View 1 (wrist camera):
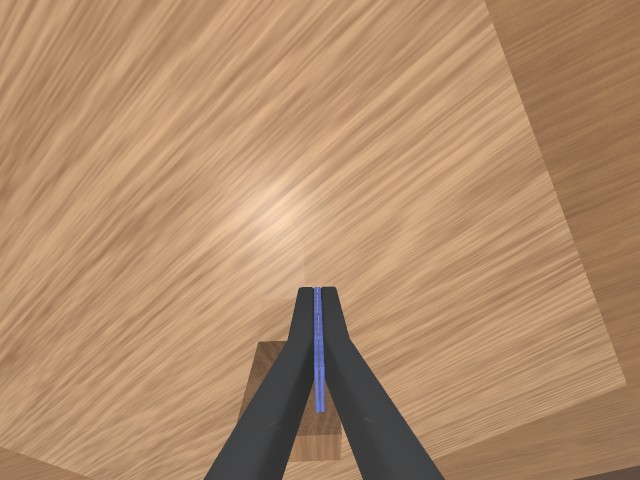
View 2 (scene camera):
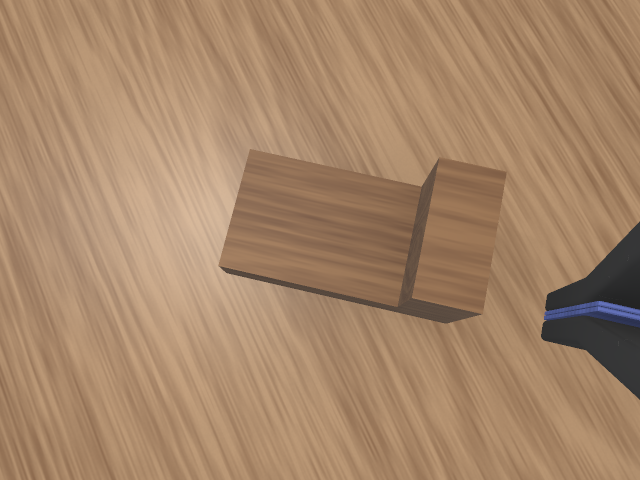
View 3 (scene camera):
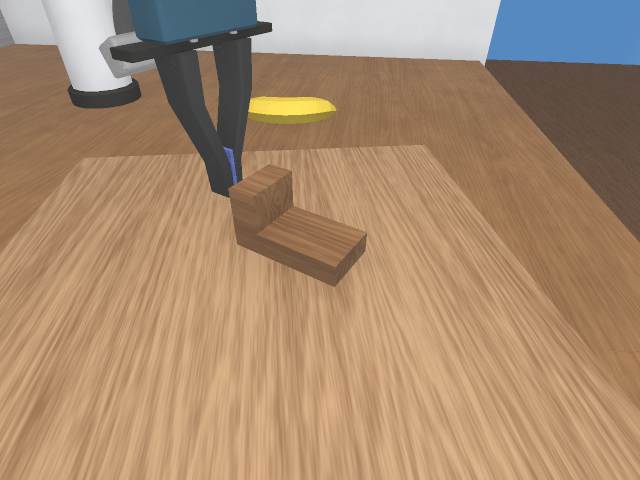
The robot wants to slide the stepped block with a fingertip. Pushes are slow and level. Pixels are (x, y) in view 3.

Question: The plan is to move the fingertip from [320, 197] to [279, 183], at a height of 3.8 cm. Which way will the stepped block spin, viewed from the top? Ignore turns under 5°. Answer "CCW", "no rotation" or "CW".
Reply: CCW
